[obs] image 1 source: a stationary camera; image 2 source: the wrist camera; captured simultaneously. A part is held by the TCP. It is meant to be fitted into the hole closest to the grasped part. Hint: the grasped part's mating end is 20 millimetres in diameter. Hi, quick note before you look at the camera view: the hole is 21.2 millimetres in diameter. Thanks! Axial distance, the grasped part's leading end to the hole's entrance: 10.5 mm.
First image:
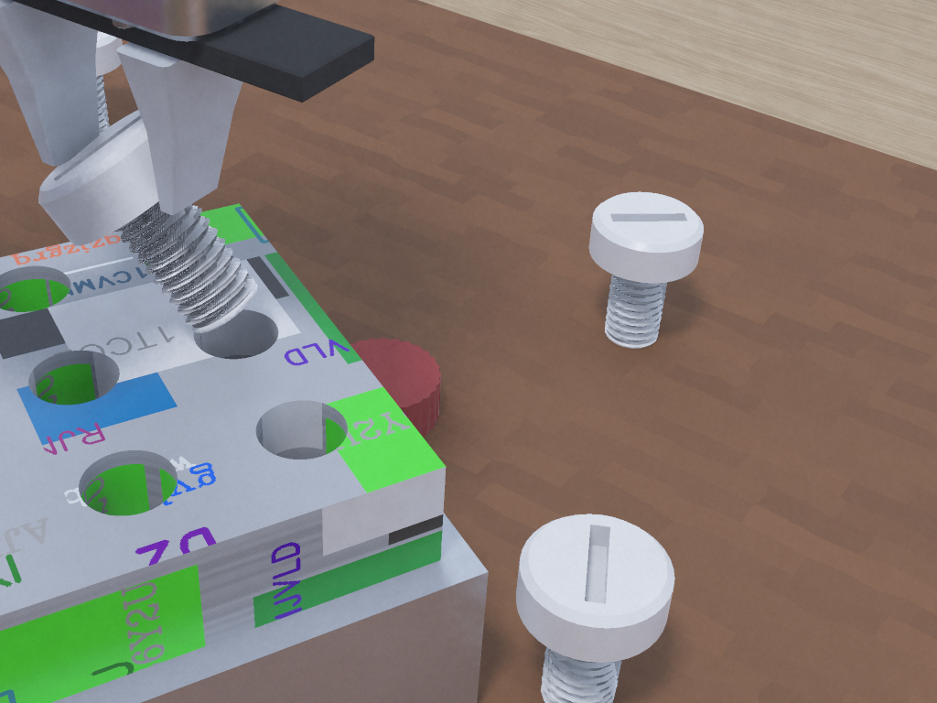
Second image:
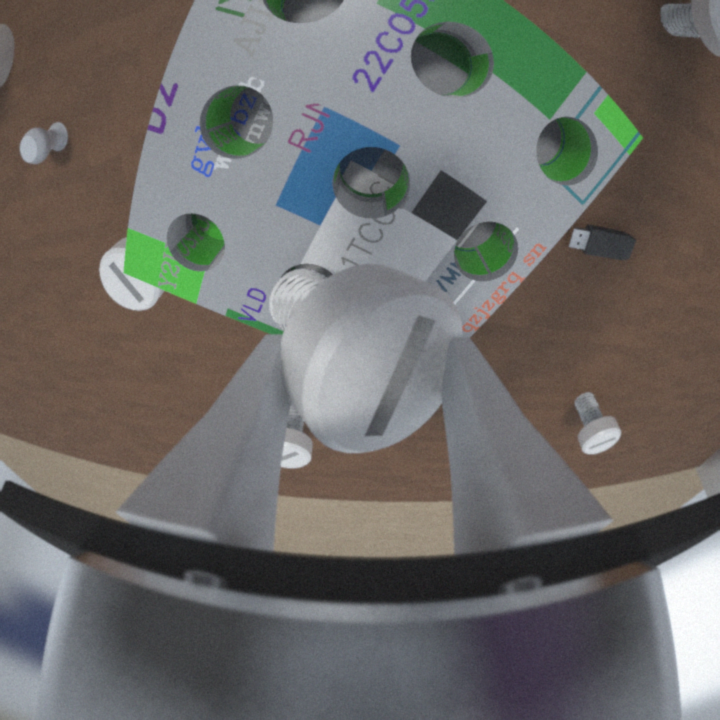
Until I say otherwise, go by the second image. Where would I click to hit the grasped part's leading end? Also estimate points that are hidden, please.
(299, 299)
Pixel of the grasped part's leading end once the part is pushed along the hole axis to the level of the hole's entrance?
(304, 281)
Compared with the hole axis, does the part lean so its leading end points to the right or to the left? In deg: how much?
left, 27°
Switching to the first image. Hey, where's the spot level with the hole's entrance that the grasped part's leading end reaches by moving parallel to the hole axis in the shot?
(228, 343)
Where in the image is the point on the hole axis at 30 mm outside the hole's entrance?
(229, 232)
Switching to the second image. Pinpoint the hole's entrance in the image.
(309, 291)
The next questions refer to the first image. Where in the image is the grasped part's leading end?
(226, 308)
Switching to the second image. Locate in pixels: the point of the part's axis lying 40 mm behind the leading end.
(373, 359)
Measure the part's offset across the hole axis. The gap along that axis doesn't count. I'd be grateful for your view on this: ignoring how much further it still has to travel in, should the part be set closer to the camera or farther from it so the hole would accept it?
farther
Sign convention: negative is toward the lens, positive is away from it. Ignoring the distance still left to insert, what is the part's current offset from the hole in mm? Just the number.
-3.6
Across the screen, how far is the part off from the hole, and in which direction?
2.3 mm to the left
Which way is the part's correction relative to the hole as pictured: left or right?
Right
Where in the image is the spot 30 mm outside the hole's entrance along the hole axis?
(293, 354)
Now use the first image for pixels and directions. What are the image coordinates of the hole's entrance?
(236, 333)
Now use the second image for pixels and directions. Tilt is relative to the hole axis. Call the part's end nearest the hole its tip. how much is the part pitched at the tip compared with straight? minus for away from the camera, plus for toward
-23°
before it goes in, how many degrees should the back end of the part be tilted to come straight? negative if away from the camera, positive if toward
-23°
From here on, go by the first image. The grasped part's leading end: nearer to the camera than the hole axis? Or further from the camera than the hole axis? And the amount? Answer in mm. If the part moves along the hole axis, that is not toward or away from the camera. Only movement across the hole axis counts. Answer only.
nearer, 3.8 mm
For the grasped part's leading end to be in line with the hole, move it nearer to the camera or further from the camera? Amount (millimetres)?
further, 3.8 mm
